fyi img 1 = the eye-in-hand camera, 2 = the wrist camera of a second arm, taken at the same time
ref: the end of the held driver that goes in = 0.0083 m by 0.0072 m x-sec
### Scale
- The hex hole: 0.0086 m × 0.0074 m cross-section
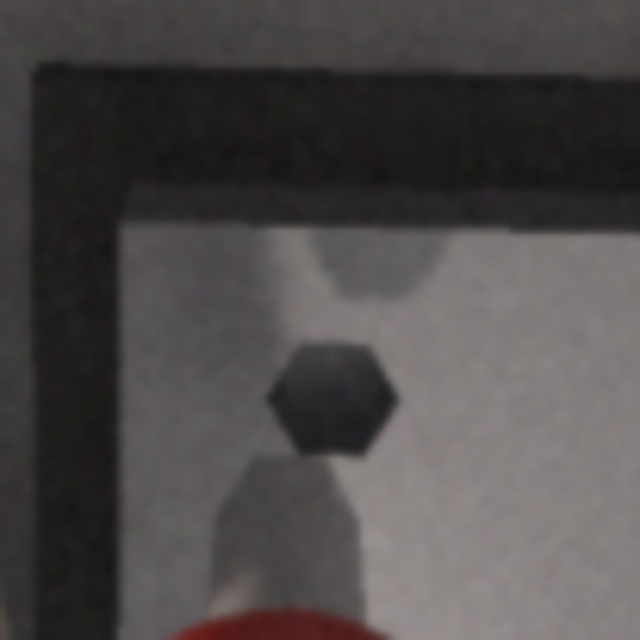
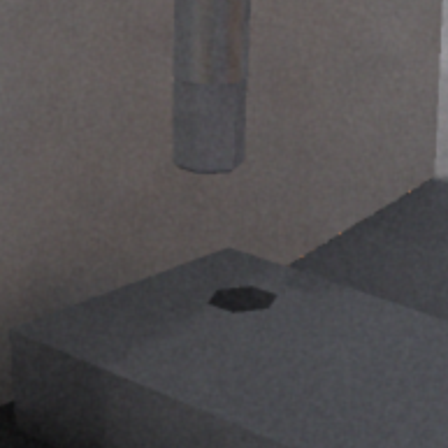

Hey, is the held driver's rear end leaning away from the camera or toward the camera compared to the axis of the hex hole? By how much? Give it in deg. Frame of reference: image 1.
toward, 3.6°
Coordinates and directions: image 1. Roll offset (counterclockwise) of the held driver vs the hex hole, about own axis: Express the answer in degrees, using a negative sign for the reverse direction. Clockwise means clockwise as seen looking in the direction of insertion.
-2.0
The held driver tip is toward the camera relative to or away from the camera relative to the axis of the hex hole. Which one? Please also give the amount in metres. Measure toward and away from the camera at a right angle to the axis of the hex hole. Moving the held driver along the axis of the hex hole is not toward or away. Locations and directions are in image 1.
away, 0.0025 m
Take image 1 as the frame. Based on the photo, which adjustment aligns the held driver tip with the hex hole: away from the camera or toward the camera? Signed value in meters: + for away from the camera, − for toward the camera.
-0.0025
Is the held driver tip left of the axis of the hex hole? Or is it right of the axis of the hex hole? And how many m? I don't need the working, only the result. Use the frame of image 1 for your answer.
left, 0.0027 m
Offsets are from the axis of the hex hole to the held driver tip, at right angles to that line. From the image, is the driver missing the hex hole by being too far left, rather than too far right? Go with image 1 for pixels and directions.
Yes
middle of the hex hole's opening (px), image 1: (333, 400)
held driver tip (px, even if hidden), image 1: (287, 513)
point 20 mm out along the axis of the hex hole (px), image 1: (335, 494)
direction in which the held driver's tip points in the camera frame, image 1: [0.00, -0.31, 0.95]
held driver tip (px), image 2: (208, 165)
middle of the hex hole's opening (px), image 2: (242, 299)
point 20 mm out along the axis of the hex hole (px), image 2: (240, 129)
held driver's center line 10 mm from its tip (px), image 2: (210, 75)
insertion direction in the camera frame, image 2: [0.03, 0.84, 0.54]
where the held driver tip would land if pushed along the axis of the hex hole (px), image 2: (211, 299)
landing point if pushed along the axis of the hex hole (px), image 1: (289, 437)
